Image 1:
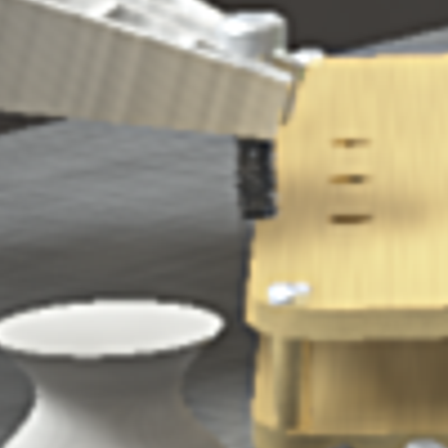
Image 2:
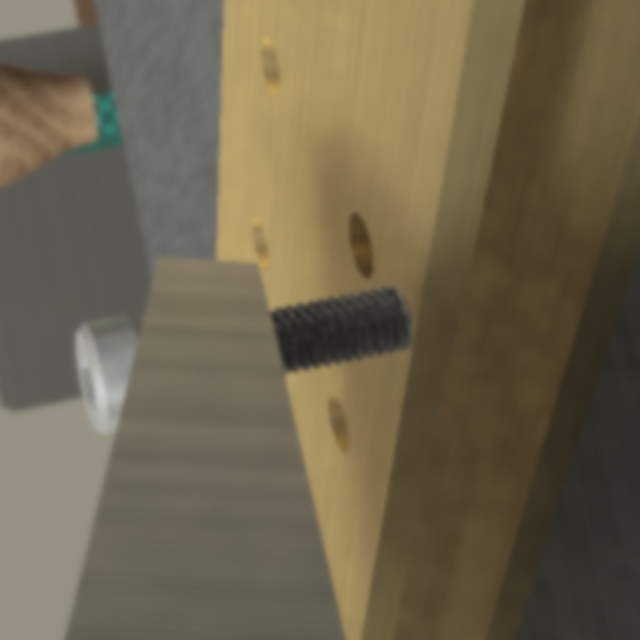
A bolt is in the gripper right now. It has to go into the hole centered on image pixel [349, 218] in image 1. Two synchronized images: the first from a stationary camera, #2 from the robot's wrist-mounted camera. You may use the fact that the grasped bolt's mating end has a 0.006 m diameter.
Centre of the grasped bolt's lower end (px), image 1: (258, 217)
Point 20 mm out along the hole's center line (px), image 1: (345, 76)
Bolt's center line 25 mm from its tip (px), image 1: (250, 39)
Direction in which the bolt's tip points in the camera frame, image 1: [0.05, 0.95, 0.31]
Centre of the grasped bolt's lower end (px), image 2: (400, 317)
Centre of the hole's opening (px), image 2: (360, 246)
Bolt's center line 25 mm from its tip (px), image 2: (120, 373)
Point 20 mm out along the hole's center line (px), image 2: (157, 287)
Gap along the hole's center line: 1.4 mm
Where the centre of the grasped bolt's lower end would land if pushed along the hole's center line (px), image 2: (415, 314)
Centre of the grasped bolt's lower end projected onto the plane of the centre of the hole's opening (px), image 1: (258, 227)
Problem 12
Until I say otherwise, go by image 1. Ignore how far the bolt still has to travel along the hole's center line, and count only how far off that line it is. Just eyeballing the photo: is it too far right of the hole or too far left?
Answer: It's too far left.
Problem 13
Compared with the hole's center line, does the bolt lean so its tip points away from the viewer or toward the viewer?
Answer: Away
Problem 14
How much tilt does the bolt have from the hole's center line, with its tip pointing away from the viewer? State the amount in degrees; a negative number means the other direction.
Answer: 2.2
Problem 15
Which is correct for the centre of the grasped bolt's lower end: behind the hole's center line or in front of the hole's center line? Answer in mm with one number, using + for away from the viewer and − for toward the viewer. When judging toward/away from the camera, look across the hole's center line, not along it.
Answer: -3.8
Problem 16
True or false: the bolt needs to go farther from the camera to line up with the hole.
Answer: True
